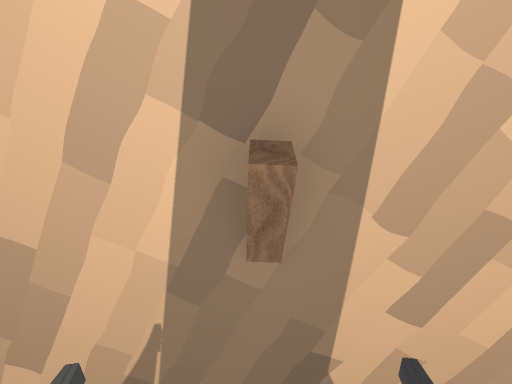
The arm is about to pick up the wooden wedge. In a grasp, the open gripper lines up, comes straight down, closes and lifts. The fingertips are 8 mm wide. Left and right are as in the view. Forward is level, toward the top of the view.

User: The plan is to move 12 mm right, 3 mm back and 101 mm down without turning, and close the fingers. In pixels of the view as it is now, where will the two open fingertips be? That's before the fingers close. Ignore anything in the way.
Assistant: (185, 217) and (355, 212)

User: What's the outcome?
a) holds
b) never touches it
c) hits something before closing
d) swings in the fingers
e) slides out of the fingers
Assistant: b
